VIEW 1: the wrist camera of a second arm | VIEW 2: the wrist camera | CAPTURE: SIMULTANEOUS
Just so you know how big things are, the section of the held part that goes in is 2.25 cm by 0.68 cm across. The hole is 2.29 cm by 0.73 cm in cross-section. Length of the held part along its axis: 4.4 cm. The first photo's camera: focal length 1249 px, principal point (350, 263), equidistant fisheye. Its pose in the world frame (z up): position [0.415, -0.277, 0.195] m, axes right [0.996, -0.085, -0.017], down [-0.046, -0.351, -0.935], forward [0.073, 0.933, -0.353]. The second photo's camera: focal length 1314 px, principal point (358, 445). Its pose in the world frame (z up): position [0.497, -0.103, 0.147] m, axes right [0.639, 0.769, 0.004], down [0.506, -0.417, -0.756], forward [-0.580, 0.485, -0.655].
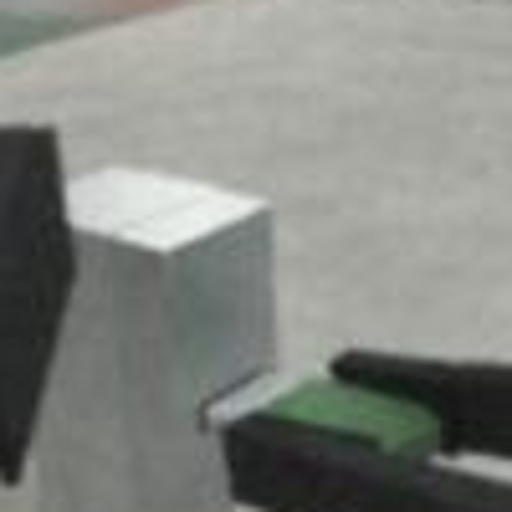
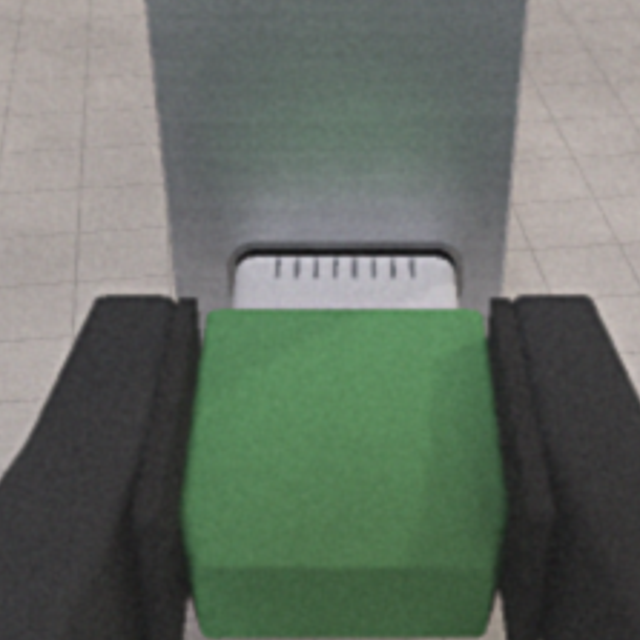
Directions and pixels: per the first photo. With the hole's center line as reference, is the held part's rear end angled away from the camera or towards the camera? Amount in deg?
0 degrees

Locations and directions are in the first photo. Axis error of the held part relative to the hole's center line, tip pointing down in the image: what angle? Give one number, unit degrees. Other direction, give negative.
0

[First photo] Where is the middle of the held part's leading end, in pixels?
(238, 403)

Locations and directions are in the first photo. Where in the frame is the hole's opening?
(234, 401)

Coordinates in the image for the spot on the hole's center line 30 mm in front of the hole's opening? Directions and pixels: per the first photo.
(346, 437)

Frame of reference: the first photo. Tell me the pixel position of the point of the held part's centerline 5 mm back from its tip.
(256, 409)

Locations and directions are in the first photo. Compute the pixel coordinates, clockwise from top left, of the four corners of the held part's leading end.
(204, 409), (269, 370), (270, 397), (206, 437)

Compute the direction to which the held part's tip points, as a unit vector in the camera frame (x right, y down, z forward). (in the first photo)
[-0.82, -0.19, 0.54]

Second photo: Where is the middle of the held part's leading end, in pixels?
(345, 284)

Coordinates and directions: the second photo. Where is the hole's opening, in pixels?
(345, 277)

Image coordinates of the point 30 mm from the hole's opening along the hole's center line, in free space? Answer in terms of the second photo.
(345, 469)

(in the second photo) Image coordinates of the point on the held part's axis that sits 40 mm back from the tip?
(343, 562)

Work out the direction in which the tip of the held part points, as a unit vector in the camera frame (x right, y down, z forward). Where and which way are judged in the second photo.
[0.00, -0.66, 0.75]

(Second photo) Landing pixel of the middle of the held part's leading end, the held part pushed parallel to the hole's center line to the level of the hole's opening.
(345, 277)

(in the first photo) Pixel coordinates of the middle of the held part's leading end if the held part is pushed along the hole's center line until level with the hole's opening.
(234, 401)
